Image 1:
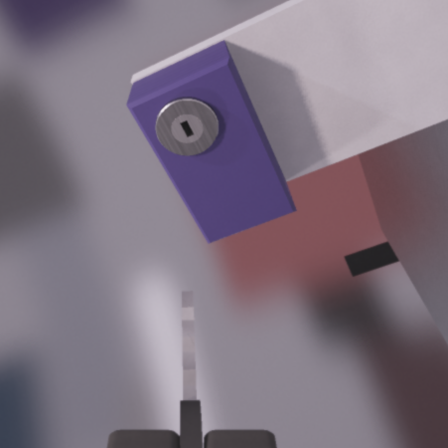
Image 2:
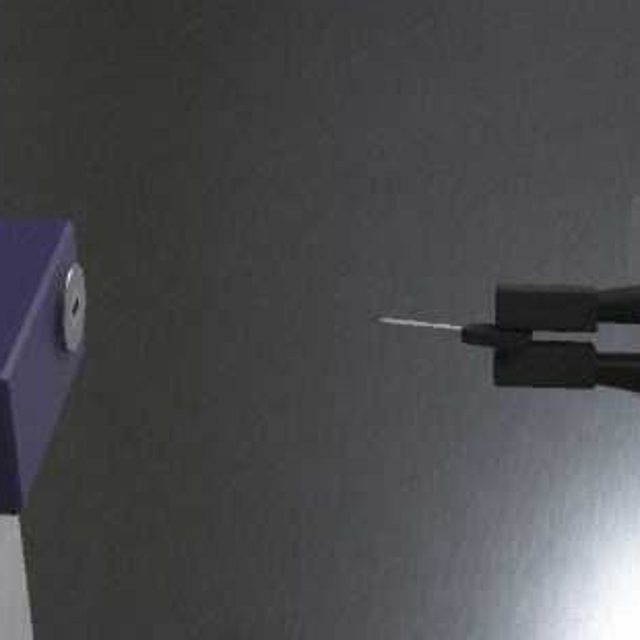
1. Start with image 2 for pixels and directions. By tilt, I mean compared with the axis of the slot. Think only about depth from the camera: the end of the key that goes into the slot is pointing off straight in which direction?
Away from the camera
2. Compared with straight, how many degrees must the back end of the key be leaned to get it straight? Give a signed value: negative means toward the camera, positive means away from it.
+10.2°
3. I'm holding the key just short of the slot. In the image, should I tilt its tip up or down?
Down
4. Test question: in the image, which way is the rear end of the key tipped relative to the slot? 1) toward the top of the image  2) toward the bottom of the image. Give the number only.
2
